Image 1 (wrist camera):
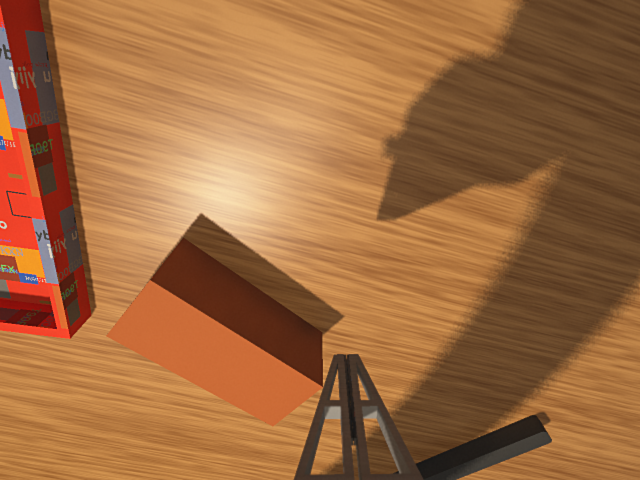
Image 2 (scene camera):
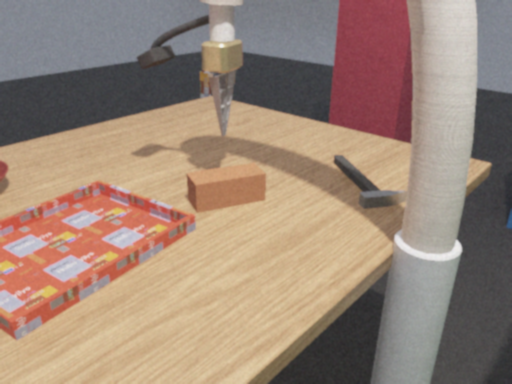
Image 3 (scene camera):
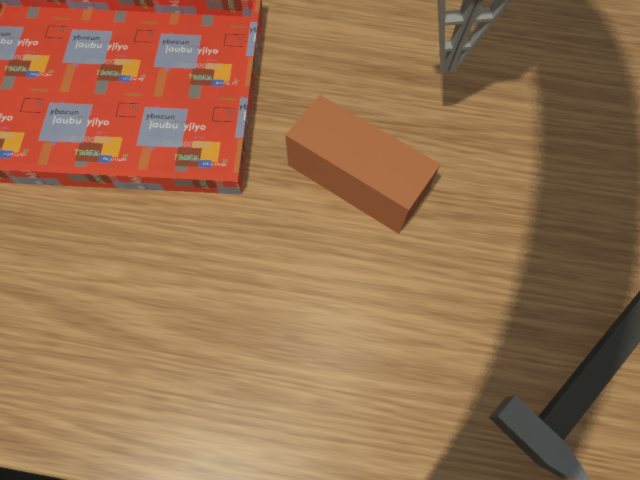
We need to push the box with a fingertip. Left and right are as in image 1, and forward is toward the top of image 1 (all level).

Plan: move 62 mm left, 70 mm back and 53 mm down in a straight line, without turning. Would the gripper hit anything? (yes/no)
yes
